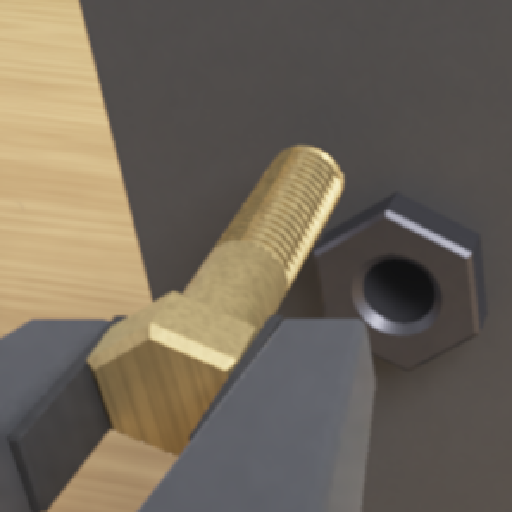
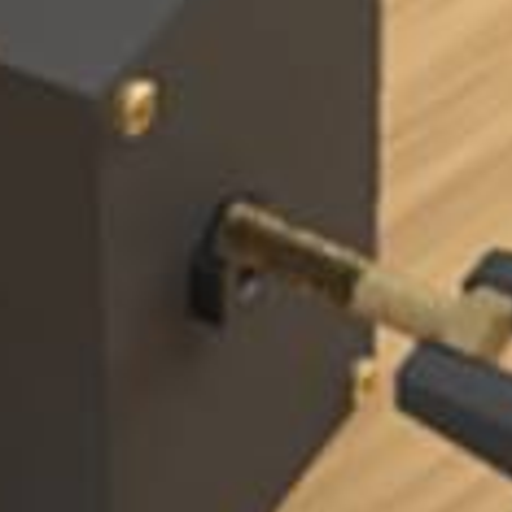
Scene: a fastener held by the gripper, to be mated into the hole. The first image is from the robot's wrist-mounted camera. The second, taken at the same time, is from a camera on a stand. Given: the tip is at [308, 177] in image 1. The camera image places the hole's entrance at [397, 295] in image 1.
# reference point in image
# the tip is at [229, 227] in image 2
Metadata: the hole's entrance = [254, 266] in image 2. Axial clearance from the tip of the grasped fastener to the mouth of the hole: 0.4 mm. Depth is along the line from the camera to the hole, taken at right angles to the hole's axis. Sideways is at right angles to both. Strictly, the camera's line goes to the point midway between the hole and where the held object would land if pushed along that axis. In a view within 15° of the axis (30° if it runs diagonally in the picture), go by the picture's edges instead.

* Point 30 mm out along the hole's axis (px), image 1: [299, 491]
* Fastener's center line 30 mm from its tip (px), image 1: [181, 381]
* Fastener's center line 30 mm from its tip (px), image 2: [478, 338]
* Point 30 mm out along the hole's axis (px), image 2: [499, 360]
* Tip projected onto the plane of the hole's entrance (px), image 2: [226, 226]
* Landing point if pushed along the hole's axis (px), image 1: [309, 175]
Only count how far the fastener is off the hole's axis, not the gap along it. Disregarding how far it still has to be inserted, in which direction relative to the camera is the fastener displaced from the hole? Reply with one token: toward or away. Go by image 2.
toward
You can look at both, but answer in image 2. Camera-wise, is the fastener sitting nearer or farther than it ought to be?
nearer
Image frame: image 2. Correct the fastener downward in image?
Yes
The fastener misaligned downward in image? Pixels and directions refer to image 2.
No
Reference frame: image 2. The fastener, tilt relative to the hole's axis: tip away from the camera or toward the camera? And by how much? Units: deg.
Toward, 3°
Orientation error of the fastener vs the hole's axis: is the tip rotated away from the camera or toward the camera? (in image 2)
Toward
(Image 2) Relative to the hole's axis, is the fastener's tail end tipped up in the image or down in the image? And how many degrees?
Down, 3°
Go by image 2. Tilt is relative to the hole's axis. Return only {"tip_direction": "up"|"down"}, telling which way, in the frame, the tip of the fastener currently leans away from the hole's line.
{"tip_direction": "up"}
